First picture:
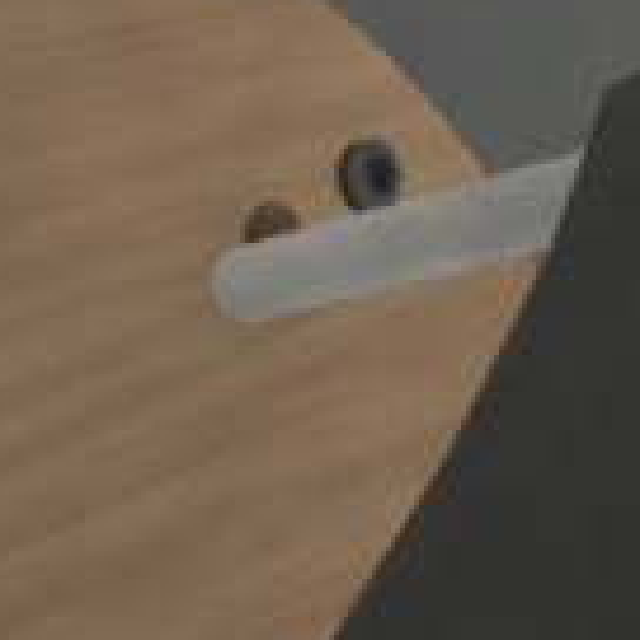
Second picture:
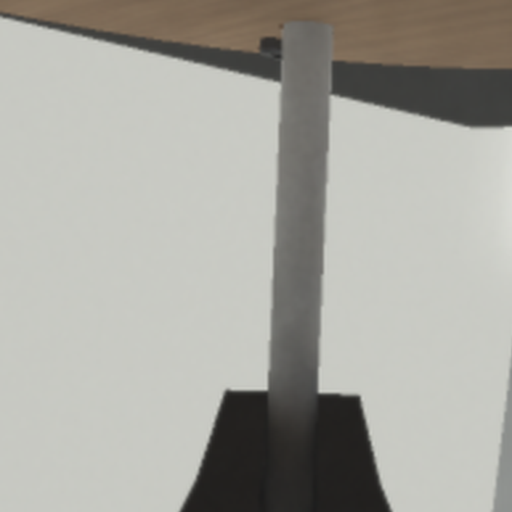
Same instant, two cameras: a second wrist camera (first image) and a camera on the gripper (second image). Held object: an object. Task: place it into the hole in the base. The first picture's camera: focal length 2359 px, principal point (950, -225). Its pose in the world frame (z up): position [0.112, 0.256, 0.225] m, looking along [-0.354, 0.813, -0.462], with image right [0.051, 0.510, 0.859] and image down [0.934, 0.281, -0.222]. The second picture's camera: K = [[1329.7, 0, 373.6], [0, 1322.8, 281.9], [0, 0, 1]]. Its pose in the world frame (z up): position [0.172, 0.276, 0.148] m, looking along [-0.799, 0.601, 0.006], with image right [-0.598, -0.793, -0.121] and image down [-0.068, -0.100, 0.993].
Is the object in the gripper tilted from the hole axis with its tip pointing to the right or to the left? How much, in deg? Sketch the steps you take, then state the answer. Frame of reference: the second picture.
Tip at (308, 25)
30 mm back along its center line: (292, 398)
If it were straight, that would be at (263, 396)
The difference has a component of 29.2 px to the right
At about 12.49 px/mm, that's 29.2 / 12.49 = 2.3 mm
Its tail end leans asin(2.3 / 30) = 4° that way, so its tip points to the left
Answer: 4° left
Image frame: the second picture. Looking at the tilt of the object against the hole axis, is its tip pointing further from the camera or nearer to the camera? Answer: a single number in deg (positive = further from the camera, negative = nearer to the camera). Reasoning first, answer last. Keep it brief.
If it were straight, the object would be seen about 80° from end-on
It's seen about 80° from end-on
Its tail end leans 80 - 80 = 0°
Answer: 0
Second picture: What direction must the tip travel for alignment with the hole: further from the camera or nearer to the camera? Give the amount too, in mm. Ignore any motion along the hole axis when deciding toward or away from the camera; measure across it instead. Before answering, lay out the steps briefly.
The second picture: tip at (308, 25), hole at (306, 29)
The first picture: tip at (242, 285), hole at (274, 244)
Let g be the gap along the axis, d the offset away from the second picture's camera, and s the offset to the right in the second picture
s ≈ 0.2 mm
In the second picture it looks -0.3 mm out along the axis: 0.98 g + 0.17 d = -0.3
In the first picture it looks 1.8 mm across the axis (down is positive): -0.57 d - 0.82 s = 1.8
Solving: g = 0.3 mm, d = -3.4 mm
Answer: 3.4 mm further
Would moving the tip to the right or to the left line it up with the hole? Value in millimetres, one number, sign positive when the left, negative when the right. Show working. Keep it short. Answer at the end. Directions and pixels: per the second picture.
Tip at (308, 25), hole at (306, 29)
Gap along the axis ≈ 0.3 mm
Pushed straight in, it lands at (308, 22)
Its miss has a component of 1.9 px to the right
Scale that way ≈ 12.34 px/mm
Offset = 1.9 / 12.34 = 0.2 mm
Answer: 0.2
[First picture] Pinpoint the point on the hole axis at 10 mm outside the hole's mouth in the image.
(413, 219)
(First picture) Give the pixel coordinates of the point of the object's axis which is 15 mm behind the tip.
(446, 231)
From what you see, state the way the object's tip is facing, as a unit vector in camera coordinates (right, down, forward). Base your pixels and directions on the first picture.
[-0.82, 0.29, 0.49]
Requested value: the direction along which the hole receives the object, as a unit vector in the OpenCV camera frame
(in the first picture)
[-0.86, 0.22, 0.46]
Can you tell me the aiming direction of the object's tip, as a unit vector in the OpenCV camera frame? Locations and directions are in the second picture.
[0.04, -1.00, -0.01]
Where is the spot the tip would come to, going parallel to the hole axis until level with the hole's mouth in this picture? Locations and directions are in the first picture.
(239, 285)
